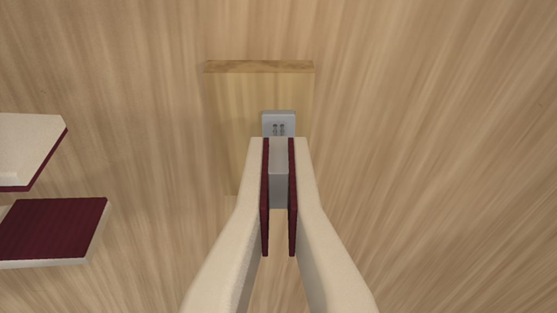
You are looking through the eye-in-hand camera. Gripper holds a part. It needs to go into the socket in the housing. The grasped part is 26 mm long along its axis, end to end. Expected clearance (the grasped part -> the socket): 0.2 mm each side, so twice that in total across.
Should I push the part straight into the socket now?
Yes. It's lined up and straight, so guide it straight in.
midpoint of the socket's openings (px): (278, 139)
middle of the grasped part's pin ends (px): (278, 141)
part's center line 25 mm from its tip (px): (278, 190)
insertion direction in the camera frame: [0.00, -0.65, 0.76]
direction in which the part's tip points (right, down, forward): [0.00, -0.65, 0.76]
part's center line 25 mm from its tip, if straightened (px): (278, 190)
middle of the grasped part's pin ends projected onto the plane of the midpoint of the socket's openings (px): (278, 139)
